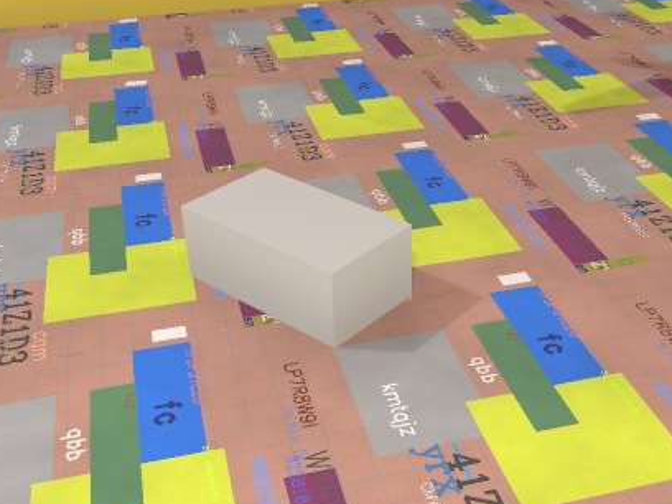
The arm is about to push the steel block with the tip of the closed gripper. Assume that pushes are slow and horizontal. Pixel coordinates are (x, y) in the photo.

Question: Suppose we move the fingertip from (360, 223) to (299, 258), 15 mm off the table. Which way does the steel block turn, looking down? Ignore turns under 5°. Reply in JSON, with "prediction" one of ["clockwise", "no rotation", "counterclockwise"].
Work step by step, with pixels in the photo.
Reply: In the photo, it goes mostly left.
The center of mass is at (296, 250). Projected to the push's height, it's at (297, 259).
The push's line passes through the center of mass.
Pushing left, through the center of mass, slides it with almost no turn.
Answer: {"prediction": "no rotation"}
